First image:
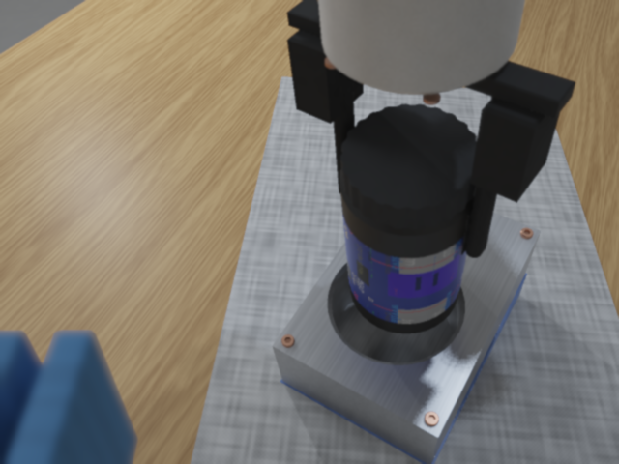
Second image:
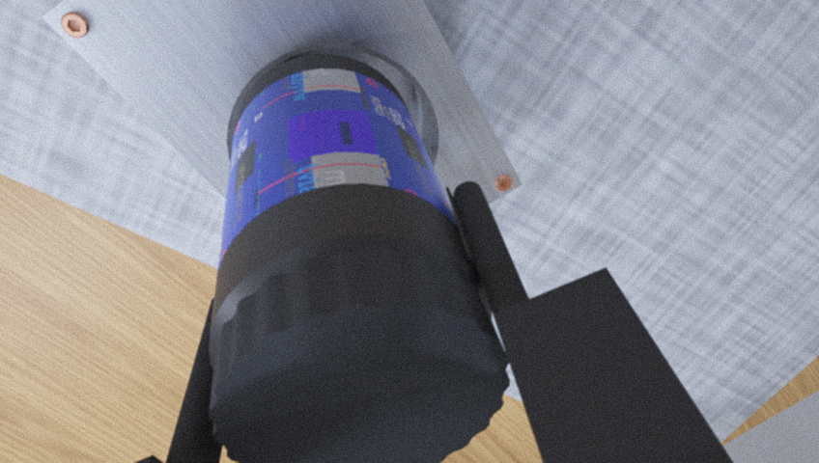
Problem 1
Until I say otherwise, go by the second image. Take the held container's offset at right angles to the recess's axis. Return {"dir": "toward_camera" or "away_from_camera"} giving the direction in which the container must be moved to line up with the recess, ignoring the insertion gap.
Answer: {"dir": "away_from_camera"}
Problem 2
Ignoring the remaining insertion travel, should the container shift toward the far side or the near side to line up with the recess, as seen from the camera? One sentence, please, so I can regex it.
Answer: It should shift toward the far side.
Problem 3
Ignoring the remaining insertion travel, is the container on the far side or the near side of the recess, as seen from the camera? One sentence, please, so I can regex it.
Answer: It is on the near side.
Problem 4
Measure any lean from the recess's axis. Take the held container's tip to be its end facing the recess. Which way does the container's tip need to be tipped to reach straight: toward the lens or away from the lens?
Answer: Away from the lens, by 2°.
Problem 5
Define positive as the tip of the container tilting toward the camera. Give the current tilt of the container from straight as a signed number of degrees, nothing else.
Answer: 2
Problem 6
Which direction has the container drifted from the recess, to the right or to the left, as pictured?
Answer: It has drifted to the left.
